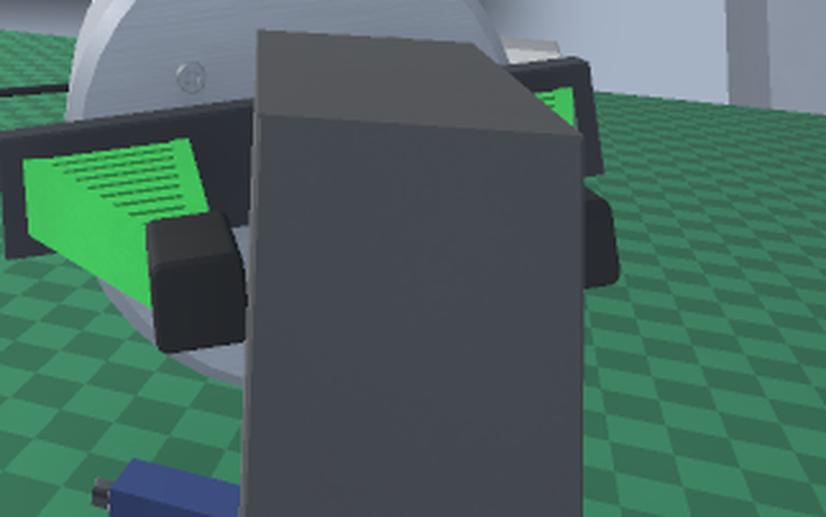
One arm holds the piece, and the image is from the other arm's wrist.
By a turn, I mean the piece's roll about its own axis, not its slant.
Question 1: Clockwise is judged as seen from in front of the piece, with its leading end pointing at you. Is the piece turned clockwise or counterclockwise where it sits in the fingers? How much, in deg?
clockwise, 8.7°
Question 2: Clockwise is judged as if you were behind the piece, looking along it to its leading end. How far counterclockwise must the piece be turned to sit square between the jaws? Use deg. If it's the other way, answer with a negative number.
-8.7
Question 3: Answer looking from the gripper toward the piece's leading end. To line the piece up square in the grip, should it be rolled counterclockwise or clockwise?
clockwise
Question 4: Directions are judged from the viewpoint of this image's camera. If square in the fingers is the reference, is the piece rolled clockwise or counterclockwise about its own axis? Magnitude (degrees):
clockwise, 8.7°
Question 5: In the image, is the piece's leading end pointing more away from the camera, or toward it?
toward
